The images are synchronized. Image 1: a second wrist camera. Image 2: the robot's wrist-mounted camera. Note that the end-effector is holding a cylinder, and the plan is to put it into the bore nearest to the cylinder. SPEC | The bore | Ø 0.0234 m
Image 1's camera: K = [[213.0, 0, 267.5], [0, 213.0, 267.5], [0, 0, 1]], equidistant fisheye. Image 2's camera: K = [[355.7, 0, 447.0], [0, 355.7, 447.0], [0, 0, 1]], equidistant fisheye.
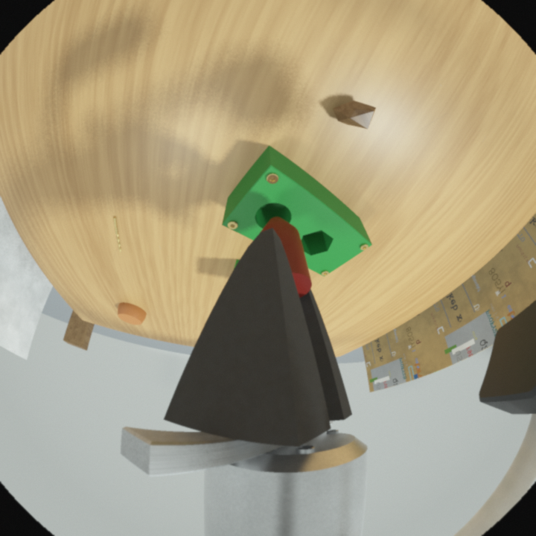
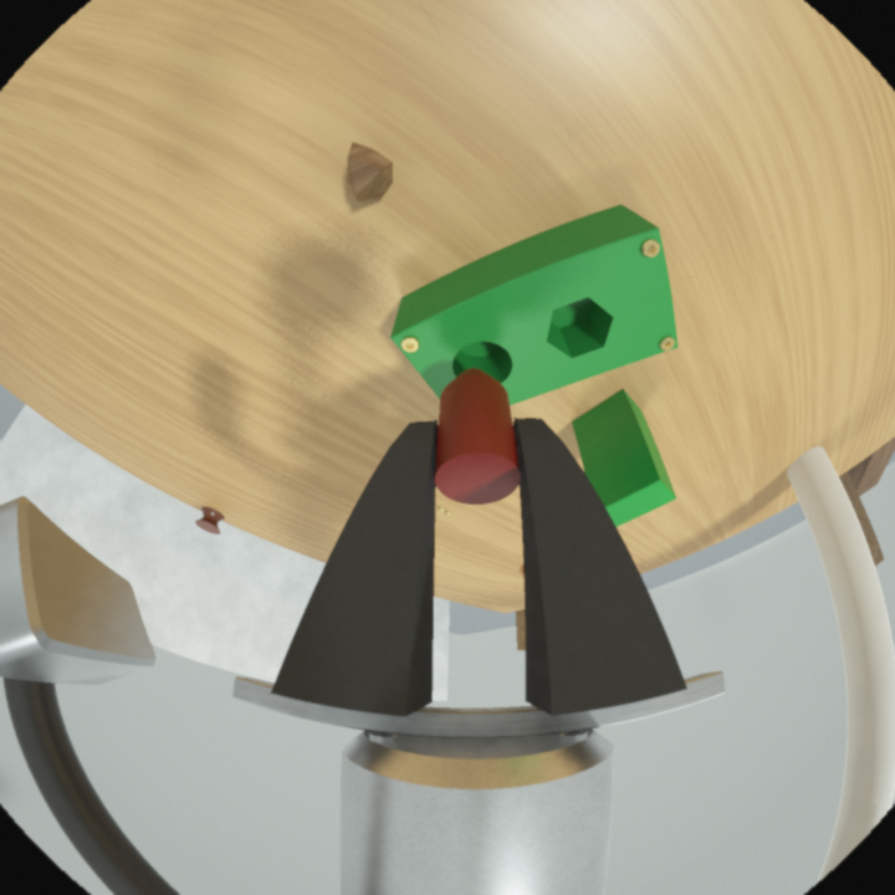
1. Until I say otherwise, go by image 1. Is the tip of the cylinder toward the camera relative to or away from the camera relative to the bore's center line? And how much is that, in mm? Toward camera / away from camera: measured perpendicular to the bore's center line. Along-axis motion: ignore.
Toward, 4.8 mm
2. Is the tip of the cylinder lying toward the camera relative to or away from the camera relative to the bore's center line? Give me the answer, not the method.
Toward
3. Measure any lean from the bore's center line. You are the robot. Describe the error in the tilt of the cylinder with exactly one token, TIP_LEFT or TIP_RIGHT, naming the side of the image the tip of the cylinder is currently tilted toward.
TIP_LEFT
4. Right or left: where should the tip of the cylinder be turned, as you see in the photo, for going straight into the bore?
right
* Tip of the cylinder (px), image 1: (276, 222)
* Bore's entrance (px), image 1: (273, 217)
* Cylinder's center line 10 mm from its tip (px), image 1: (278, 234)
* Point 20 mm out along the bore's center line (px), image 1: (274, 239)
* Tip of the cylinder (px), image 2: (473, 378)
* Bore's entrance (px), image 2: (482, 366)
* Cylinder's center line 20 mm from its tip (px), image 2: (475, 415)
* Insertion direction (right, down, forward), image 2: [0.02, -0.77, 0.63]
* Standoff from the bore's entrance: 11.0 mm
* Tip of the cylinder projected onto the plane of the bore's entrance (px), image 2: (472, 359)
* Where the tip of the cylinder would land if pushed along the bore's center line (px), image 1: (275, 211)
